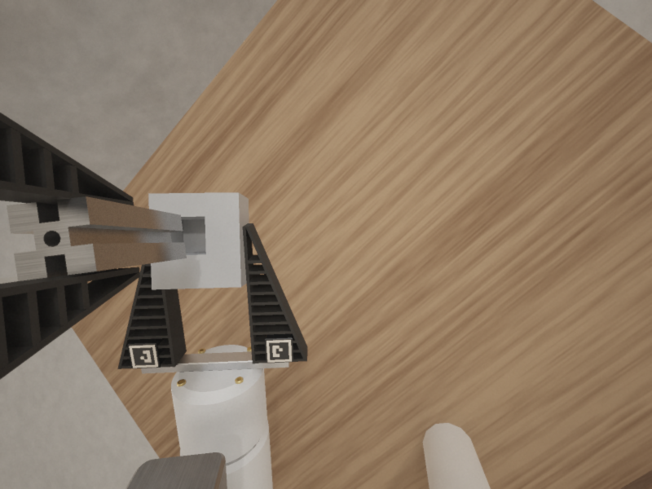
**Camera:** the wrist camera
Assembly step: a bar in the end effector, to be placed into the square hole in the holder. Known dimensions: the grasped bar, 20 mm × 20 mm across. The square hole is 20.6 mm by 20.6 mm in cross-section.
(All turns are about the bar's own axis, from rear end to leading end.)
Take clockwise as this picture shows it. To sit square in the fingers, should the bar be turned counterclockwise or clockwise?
clockwise

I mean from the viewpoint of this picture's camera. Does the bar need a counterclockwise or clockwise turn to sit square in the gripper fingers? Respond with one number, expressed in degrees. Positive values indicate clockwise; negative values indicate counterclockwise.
3
